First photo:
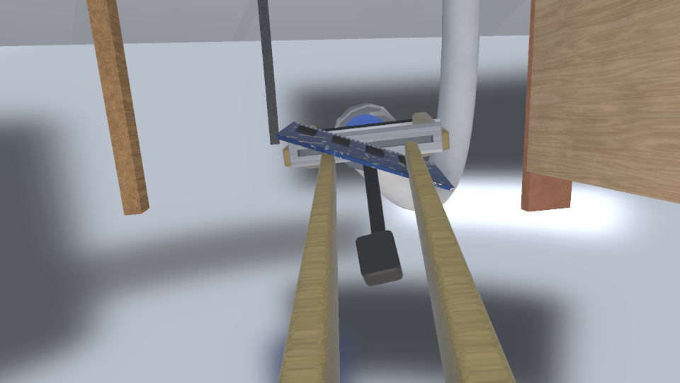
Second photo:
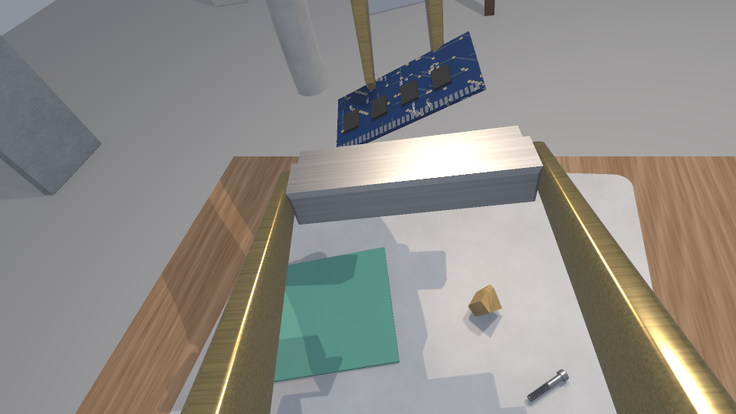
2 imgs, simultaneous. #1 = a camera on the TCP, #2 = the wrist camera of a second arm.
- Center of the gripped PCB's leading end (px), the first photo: (364, 144)
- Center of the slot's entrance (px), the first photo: (364, 146)
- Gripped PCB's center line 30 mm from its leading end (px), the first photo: (365, 159)
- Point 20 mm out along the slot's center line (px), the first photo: (363, 148)
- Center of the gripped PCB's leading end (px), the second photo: (405, 124)
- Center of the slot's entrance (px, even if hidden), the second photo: (406, 151)
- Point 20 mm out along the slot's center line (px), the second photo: (403, 118)
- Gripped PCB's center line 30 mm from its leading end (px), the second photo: (400, 76)
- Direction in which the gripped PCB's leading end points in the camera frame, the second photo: [0.02, 0.82, -0.57]
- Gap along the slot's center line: 18.2 mm
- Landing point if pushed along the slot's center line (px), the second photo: (408, 155)
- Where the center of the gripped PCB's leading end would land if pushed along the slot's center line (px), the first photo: (364, 142)
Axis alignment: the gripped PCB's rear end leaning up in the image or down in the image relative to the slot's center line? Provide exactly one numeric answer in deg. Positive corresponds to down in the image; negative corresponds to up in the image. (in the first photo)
8
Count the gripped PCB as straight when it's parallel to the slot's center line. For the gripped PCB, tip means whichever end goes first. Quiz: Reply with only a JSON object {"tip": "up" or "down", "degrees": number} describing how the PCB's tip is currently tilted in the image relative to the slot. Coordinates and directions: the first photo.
{"tip": "up", "degrees": 8}
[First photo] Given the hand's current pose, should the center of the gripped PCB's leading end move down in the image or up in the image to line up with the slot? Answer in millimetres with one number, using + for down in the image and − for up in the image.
1.6
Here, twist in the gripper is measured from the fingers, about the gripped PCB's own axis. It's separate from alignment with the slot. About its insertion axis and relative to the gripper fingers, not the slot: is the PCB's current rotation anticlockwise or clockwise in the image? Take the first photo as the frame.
clockwise
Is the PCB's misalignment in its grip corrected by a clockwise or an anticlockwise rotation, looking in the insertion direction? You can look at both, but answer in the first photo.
Anticlockwise
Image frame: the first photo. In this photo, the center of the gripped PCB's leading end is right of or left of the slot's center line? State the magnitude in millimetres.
Right, 0.2 mm
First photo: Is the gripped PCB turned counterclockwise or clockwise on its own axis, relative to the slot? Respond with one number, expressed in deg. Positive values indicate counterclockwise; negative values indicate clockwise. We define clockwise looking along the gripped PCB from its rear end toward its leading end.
-23
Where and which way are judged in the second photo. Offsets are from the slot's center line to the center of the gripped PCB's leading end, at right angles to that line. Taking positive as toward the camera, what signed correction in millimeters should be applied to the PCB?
+1.6 mm
